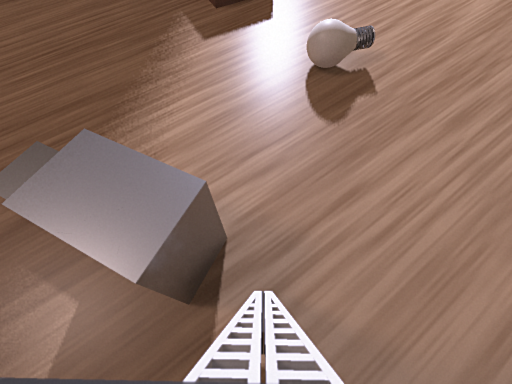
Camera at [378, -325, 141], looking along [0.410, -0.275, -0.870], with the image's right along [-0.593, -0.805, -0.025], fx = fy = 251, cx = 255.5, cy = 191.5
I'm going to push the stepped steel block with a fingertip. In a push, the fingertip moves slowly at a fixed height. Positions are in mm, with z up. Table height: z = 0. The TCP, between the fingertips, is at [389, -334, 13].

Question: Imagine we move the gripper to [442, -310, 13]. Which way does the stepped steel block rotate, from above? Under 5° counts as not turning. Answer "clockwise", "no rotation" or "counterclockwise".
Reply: no rotation

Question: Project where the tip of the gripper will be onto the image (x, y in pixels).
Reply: [167, 242]

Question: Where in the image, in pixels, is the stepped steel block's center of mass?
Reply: [120, 216]

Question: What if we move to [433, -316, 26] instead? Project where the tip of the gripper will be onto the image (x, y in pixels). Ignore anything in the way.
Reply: [178, 241]
